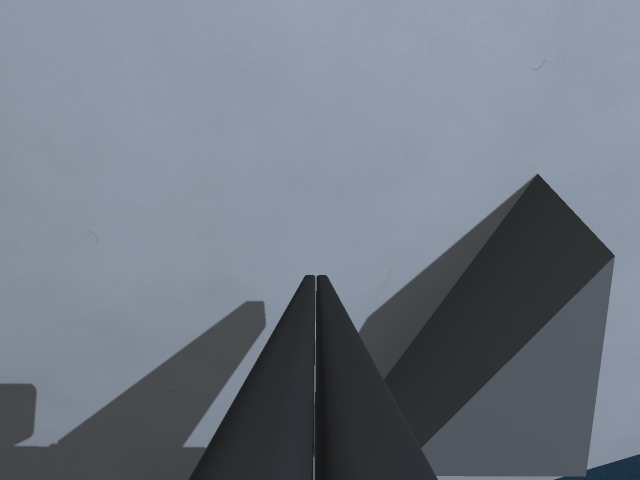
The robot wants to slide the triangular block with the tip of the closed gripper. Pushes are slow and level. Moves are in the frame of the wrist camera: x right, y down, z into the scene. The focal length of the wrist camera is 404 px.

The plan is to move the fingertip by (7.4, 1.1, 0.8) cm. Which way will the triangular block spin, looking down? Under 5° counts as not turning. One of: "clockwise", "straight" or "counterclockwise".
clockwise
